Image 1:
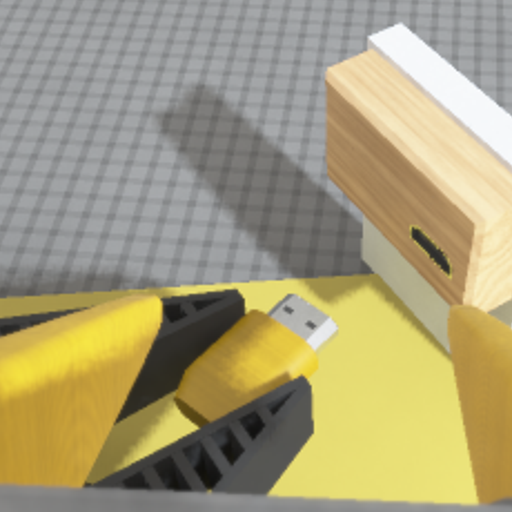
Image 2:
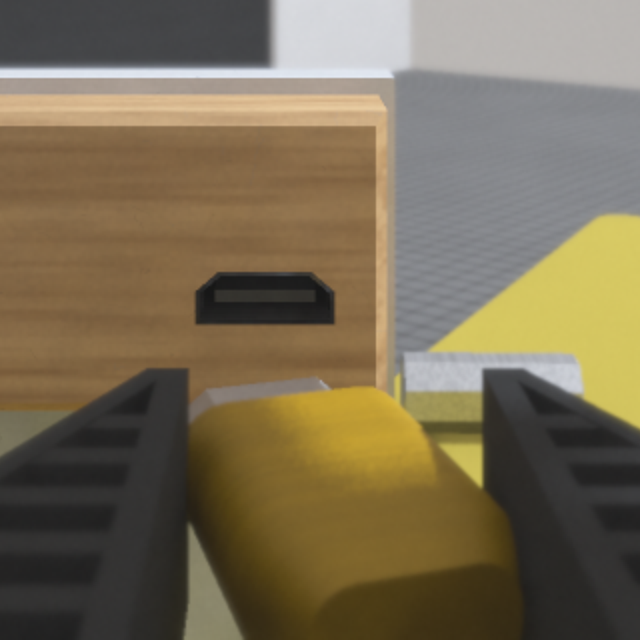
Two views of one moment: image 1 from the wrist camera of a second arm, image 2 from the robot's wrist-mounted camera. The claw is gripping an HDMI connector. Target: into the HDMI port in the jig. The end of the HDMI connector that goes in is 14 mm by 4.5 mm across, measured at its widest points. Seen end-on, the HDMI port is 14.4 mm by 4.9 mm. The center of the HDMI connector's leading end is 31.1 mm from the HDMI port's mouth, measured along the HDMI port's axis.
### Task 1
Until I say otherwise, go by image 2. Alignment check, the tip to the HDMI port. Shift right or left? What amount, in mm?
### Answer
0.0 mm

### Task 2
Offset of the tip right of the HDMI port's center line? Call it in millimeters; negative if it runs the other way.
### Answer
0.0

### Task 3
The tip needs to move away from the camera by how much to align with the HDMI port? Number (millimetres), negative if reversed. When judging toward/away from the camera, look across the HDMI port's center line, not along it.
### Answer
0.0

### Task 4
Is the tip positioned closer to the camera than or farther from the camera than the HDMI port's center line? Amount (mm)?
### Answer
0.0 mm

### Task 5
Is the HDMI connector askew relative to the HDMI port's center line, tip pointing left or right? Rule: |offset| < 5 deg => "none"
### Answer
Left

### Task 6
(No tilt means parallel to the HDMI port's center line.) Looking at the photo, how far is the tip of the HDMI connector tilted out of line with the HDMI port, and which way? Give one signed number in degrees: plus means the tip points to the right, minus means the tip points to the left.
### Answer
-17°
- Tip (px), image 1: [313, 311]
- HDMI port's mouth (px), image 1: [430, 249]
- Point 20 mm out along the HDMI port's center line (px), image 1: [356, 288]
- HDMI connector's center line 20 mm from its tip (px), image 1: [249, 372]
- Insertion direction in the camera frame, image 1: [0.84, -0.44, 0.32]
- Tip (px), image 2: [260, 408]
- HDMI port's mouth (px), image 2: [264, 298]
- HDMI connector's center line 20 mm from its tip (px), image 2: [338, 518]
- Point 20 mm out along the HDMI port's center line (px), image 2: [262, 362]
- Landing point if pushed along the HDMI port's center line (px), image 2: [264, 298]
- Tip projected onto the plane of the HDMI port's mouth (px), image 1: [430, 248]

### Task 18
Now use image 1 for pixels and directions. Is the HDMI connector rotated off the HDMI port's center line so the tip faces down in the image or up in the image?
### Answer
Up

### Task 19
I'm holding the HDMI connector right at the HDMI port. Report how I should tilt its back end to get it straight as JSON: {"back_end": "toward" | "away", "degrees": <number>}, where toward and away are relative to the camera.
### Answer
{"back_end": "away", "degrees": 9}

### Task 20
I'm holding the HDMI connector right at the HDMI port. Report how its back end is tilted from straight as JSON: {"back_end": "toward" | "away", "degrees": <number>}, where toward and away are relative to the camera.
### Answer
{"back_end": "toward", "degrees": 9}
